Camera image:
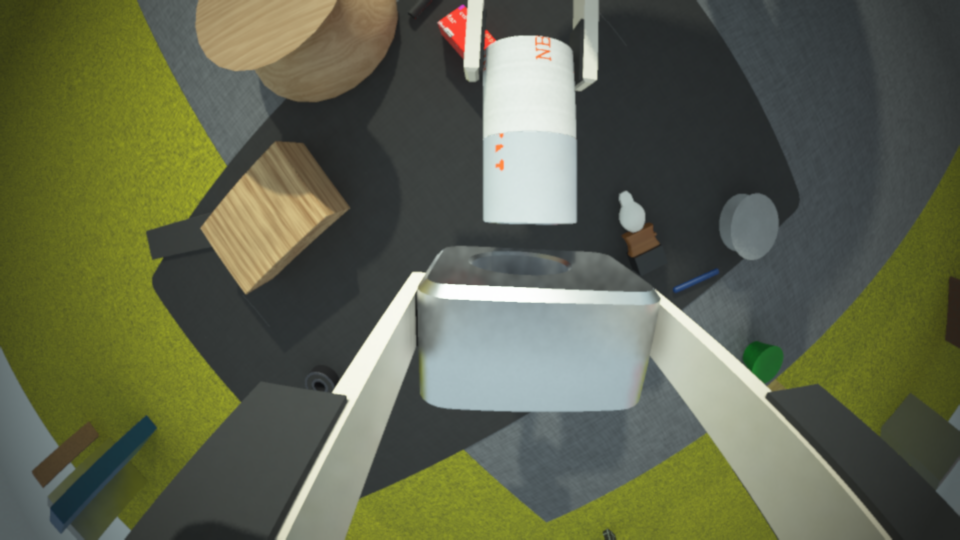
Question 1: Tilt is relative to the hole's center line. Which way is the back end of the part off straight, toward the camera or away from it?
Away from the camera, by 4.5°.

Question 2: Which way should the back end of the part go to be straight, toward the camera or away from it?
Toward the camera, by 4.5°.

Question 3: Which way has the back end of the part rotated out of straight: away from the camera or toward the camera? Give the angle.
Away from the camera, 4.5°

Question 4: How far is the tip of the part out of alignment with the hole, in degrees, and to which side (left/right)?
3.0 degrees, right

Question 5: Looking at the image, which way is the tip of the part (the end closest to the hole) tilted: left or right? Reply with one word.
right

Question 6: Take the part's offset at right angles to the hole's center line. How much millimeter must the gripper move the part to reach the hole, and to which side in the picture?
2.1 mm to the left

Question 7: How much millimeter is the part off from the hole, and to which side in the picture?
2.1 mm to the right
